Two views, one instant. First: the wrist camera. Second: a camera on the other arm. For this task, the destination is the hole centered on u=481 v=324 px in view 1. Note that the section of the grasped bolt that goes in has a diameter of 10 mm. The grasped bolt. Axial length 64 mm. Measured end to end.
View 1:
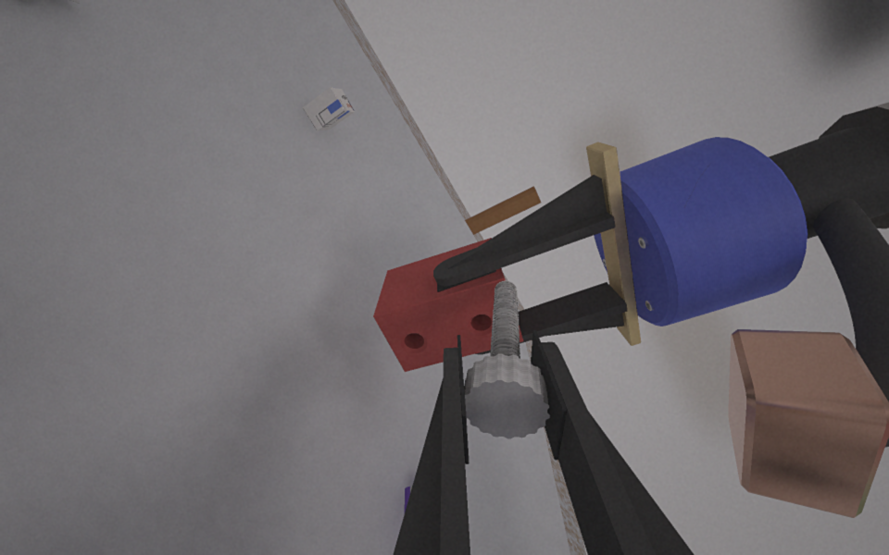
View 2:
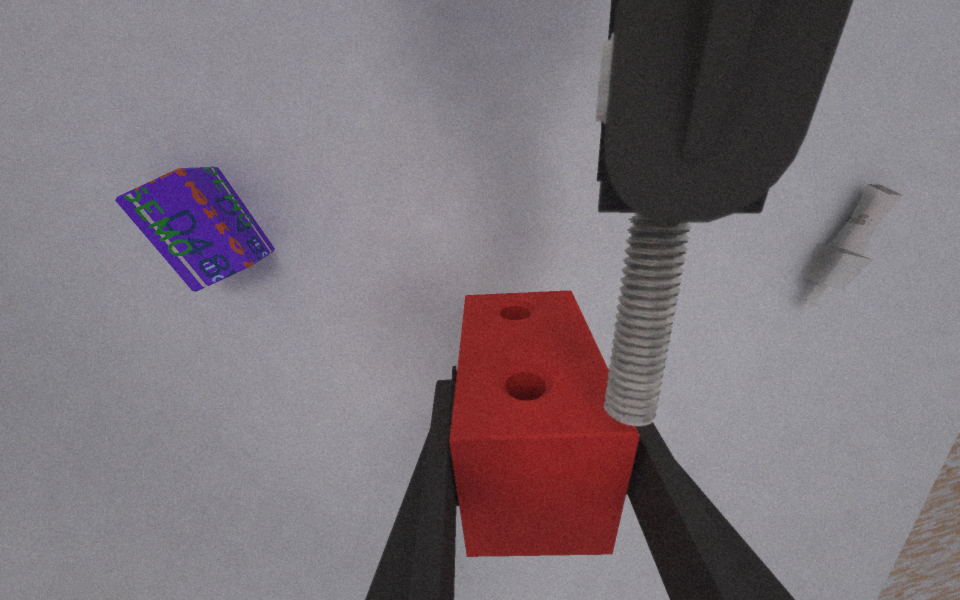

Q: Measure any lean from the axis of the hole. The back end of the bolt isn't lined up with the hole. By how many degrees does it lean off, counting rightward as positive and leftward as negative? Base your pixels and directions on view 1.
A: -9°

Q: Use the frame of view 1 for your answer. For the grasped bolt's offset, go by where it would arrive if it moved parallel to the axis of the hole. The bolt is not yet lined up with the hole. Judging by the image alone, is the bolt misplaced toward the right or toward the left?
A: Toward the right

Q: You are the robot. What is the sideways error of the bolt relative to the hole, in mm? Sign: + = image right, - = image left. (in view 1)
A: +14.5 mm

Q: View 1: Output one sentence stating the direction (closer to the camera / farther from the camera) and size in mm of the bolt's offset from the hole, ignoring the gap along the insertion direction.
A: The bolt is 20.6 mm closer to the camera.

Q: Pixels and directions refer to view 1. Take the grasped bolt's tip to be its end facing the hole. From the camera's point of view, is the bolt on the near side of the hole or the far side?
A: The near side.
